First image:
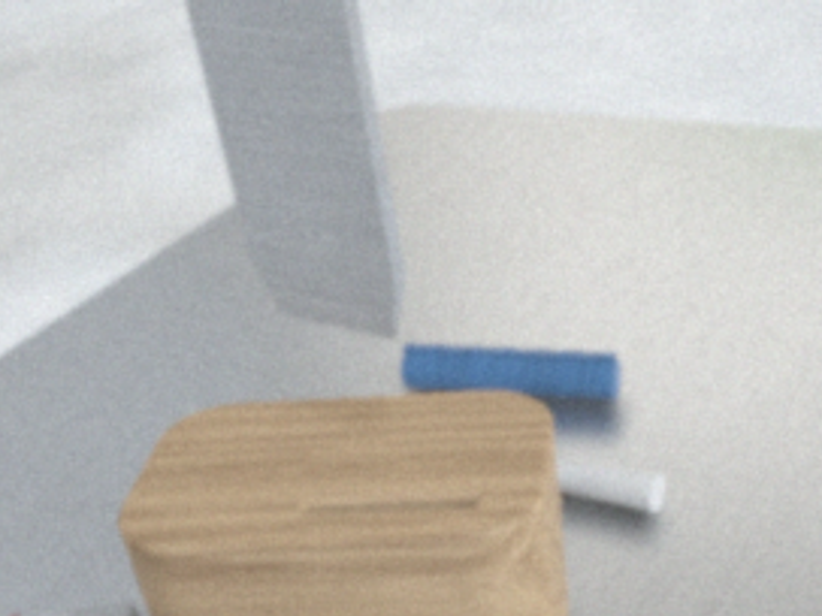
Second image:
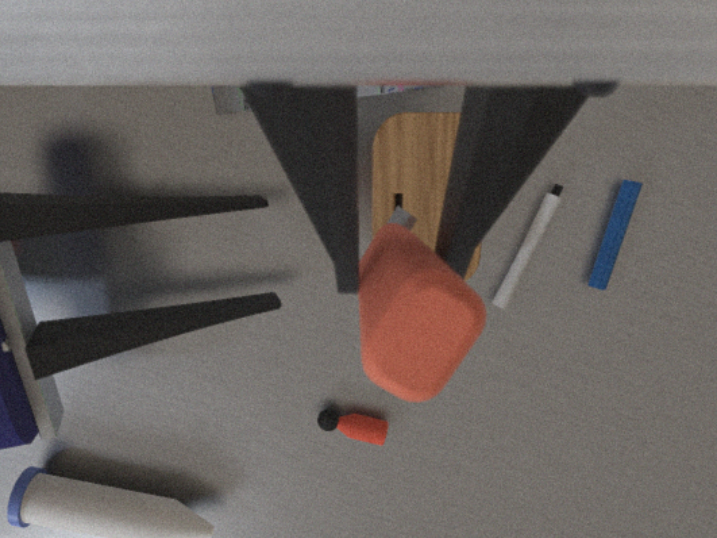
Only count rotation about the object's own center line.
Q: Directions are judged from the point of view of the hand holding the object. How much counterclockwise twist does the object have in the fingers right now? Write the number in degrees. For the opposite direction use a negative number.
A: -31
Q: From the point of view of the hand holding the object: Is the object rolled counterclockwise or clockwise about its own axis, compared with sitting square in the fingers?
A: Clockwise
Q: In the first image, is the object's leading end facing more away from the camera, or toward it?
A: Away
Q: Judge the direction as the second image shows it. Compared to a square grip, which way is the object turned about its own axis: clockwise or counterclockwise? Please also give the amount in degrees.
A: 31° clockwise
